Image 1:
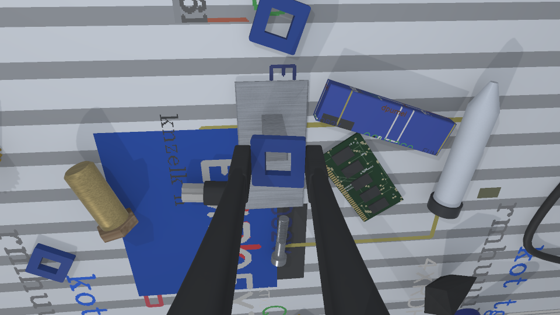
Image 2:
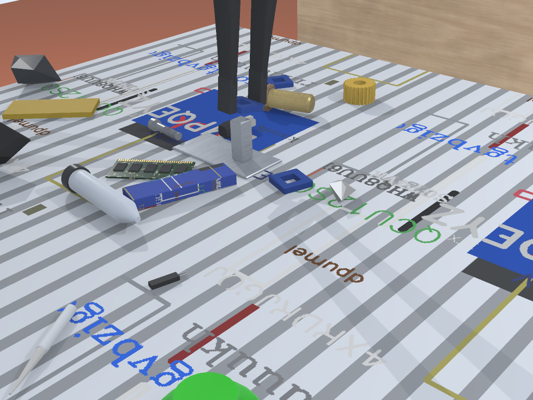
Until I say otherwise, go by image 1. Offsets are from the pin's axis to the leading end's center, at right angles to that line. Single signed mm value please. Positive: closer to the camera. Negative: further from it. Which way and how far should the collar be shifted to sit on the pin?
-1.3
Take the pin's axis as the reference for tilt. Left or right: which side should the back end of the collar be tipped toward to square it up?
Right
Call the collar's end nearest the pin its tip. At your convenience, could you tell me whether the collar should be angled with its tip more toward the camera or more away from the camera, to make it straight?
Toward
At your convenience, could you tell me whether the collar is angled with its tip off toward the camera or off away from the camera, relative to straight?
Away
